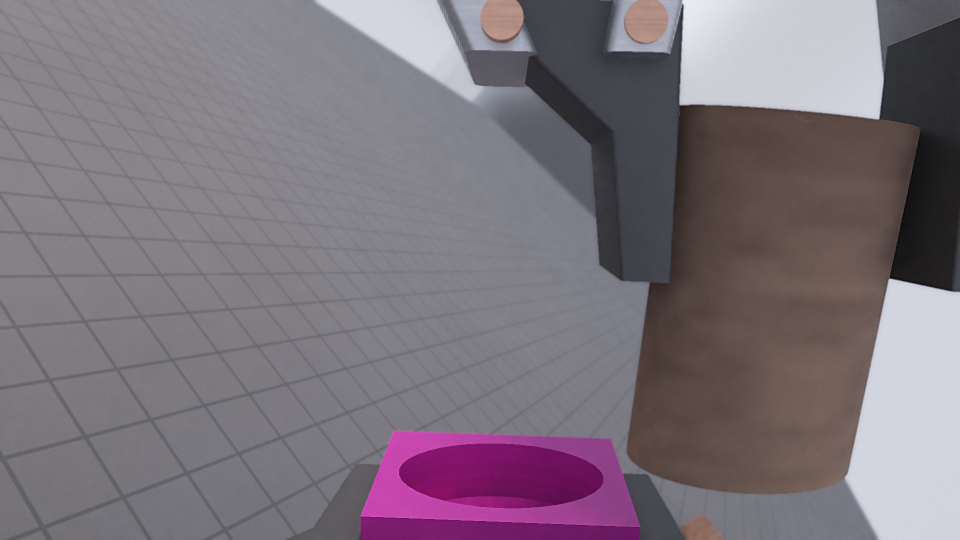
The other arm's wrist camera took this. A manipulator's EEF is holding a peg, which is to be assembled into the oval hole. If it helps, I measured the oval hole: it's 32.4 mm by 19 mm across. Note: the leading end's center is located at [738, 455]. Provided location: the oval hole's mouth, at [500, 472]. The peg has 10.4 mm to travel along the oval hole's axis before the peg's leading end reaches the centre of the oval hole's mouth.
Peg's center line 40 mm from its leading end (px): [790, 157]
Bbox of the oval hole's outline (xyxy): [398, 443, 603, 508]
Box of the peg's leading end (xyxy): [626, 424, 849, 494]
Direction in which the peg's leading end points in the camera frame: [-0.09, 0.98, 0.18]
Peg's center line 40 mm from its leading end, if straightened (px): [771, 156]
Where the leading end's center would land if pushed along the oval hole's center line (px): [730, 524]

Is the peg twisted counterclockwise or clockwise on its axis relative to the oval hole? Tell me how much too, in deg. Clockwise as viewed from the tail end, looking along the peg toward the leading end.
Counterclockwise, 16 deg

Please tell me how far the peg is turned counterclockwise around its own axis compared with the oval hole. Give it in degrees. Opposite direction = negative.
16

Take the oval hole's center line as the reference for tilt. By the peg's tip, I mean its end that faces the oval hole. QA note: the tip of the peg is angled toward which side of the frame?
Left

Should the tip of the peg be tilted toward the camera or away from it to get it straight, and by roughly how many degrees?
Away from the camera, 2°

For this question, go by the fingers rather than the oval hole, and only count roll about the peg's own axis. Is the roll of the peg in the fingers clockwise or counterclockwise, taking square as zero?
Counterclockwise

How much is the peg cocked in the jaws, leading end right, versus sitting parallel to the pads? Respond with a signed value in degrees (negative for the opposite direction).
-4

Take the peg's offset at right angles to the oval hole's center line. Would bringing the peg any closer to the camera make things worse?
Yes
